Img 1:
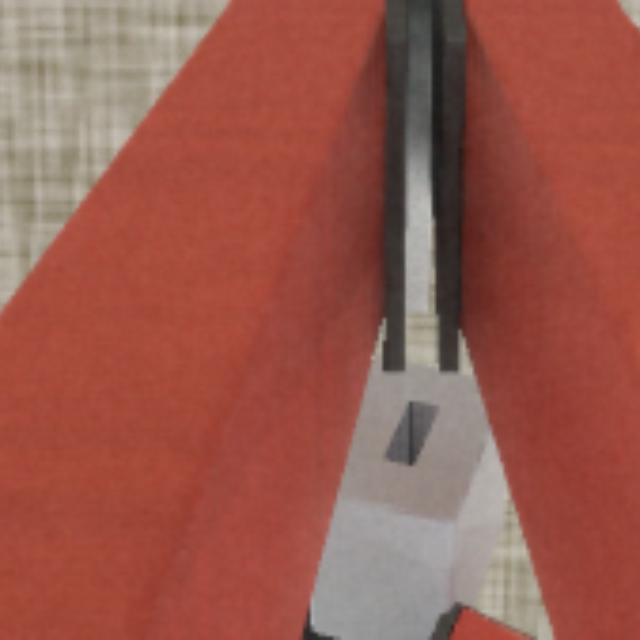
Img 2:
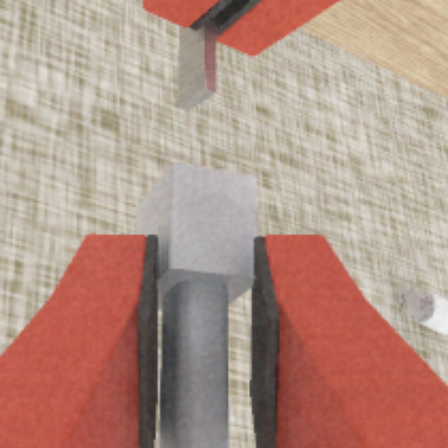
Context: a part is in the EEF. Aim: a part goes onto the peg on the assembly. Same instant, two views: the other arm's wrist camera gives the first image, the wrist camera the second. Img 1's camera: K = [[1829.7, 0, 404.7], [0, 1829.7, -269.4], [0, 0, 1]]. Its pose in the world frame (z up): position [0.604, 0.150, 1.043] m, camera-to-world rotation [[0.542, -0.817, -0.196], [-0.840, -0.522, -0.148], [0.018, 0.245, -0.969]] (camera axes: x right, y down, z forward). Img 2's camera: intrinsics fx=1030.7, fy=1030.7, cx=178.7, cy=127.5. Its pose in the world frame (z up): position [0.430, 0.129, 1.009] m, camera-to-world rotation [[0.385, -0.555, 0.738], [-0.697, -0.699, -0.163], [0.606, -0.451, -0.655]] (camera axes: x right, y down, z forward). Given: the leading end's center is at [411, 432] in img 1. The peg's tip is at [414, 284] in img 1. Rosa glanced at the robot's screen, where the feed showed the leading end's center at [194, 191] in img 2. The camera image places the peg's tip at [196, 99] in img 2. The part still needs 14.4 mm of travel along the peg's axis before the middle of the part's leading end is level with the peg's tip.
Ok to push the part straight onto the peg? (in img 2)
No. Twist the part 17.9° clockwise, as seen from its rear end. Then guide it straight on.
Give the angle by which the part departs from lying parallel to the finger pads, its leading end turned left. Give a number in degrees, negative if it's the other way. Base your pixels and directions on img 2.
-0.3
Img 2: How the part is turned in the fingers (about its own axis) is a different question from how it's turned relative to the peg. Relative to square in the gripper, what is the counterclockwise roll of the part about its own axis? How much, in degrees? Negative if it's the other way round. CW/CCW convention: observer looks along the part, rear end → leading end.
-19.0
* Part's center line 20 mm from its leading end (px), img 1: [410, 623]
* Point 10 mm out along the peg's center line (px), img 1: [413, 388]
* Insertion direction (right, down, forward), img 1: [0.01, -0.94, -0.35]
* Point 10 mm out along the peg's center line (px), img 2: [195, 162]
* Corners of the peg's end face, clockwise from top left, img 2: [176, 106], [205, 88], [217, 92], [188, 110]
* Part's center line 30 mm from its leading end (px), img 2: [193, 414]
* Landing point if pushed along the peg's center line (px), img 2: [196, 99]
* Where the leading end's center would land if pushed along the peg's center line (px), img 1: [414, 284]
